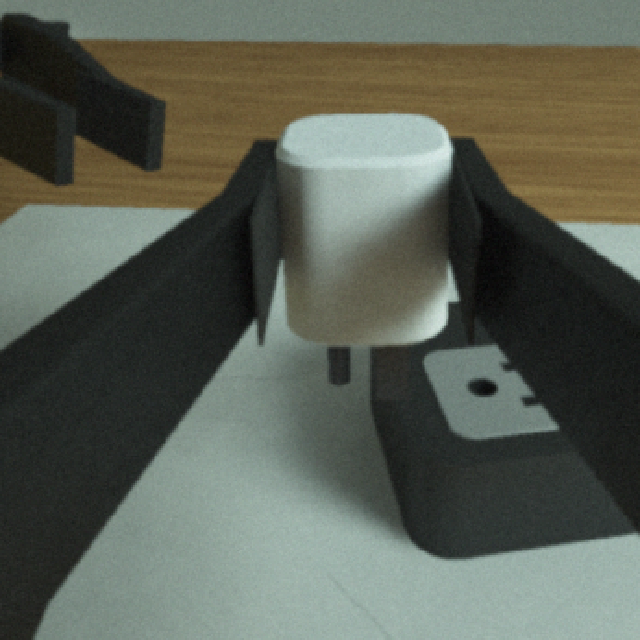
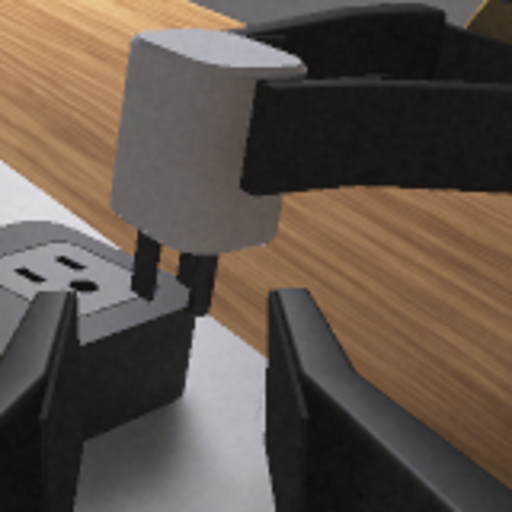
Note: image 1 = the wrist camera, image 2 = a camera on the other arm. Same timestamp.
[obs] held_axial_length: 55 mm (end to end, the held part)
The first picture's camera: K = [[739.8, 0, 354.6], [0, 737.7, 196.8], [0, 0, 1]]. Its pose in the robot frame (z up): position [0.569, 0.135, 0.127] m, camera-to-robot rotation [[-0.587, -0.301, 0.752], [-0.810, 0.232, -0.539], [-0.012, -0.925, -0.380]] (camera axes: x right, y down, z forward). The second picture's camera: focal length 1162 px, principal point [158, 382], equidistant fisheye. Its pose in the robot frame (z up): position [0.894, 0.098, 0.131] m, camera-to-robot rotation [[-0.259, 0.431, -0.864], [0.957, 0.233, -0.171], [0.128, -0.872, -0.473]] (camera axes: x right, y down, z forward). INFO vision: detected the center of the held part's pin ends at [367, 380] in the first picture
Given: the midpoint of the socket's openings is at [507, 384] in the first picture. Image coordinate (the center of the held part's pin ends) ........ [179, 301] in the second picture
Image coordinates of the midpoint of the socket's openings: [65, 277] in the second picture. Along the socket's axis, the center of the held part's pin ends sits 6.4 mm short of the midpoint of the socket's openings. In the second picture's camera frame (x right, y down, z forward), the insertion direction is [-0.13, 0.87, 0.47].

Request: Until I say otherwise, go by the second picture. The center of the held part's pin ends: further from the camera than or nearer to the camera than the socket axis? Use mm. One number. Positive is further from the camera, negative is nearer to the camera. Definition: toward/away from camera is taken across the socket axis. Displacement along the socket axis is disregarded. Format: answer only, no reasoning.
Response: -19.7
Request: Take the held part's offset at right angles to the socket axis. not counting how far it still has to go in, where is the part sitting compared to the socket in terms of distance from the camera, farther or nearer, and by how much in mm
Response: nearer, 19.7 mm
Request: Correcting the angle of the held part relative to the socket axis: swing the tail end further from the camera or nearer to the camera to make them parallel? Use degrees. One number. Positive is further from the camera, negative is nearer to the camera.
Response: 0
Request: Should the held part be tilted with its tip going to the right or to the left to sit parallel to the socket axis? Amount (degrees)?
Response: 0 degrees
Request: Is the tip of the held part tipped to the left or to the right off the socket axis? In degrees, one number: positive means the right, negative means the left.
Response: 0
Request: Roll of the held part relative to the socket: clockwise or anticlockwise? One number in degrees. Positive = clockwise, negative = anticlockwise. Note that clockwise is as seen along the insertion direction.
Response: 10
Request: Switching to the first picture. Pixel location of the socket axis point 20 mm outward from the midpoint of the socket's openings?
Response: [513, 306]
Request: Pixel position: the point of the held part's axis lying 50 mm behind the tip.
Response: [363, 159]
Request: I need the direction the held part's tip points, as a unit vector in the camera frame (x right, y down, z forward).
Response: [0.02, 0.92, 0.38]
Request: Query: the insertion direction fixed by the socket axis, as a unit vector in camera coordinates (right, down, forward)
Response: [0.01, 0.92, 0.38]
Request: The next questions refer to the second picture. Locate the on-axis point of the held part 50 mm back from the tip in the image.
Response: [216, 71]
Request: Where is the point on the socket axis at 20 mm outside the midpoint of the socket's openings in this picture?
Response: [74, 194]
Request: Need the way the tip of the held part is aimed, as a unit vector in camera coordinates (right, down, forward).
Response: [-0.13, 0.87, 0.48]
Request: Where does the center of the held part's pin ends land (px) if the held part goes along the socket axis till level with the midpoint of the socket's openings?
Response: [175, 328]
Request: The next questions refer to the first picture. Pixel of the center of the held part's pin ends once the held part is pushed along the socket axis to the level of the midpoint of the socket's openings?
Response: [367, 405]
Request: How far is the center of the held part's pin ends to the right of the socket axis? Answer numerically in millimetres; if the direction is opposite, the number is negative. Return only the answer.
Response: -30.3
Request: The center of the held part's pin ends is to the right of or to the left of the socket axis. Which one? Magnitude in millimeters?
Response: Left, 30.3 mm
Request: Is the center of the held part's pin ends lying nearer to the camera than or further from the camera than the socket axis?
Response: Nearer
